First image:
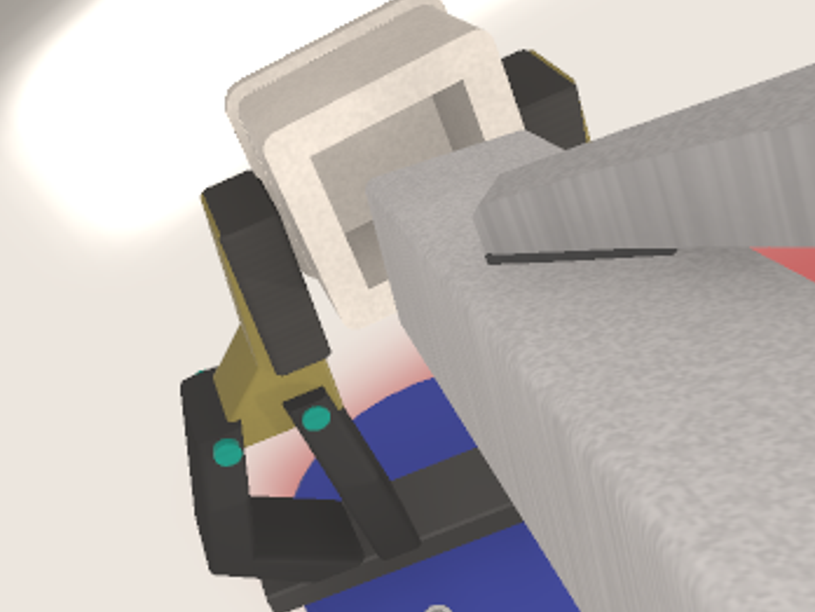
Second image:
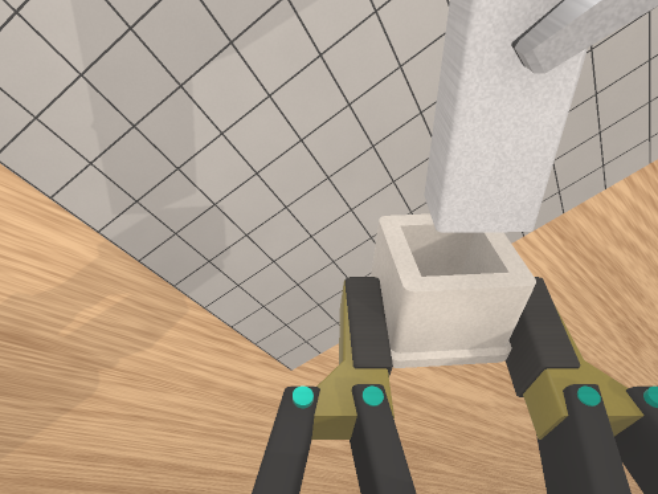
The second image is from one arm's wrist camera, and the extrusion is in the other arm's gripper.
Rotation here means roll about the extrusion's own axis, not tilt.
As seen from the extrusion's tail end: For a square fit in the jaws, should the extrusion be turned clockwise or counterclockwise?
counterclockwise
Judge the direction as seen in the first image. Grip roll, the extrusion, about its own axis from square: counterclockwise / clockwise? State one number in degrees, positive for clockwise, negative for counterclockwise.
8
